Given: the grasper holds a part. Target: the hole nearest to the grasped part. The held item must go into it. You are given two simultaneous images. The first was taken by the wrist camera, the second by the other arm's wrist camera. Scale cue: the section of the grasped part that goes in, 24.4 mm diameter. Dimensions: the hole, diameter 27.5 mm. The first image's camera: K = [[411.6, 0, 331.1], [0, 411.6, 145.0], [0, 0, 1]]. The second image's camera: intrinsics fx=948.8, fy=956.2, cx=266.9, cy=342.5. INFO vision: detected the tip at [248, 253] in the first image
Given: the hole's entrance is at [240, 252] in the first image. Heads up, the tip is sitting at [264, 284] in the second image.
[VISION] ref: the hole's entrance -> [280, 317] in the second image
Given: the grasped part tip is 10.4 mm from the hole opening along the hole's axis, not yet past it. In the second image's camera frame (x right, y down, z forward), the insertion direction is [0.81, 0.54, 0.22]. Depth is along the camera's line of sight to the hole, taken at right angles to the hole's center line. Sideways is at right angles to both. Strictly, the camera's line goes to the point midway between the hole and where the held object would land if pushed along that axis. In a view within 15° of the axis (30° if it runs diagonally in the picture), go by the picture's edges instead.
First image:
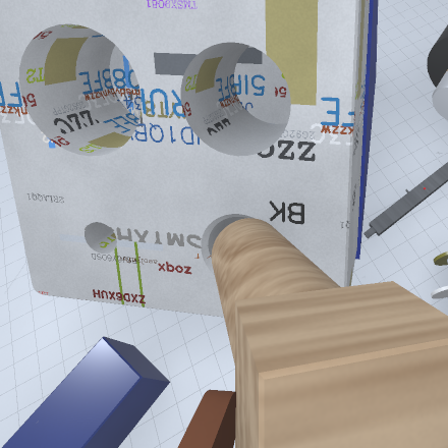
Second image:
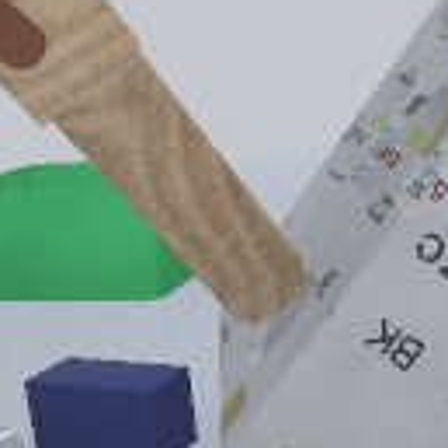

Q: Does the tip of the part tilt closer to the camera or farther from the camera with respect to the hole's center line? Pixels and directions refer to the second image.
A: farther

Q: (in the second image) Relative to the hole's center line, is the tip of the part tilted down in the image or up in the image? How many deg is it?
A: 11° down

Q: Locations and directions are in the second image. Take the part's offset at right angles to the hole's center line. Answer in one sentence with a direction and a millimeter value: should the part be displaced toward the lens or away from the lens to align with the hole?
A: It should be displaced 8 mm away from the lens.
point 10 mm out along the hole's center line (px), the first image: [230, 267]
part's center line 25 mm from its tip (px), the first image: [260, 274]
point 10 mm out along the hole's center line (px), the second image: [251, 297]
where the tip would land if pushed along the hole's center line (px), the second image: [295, 305]
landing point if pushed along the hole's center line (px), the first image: [257, 238]

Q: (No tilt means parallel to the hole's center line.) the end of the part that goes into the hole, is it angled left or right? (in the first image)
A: left

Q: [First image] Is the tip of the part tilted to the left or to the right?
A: The tip is tilted to the left.
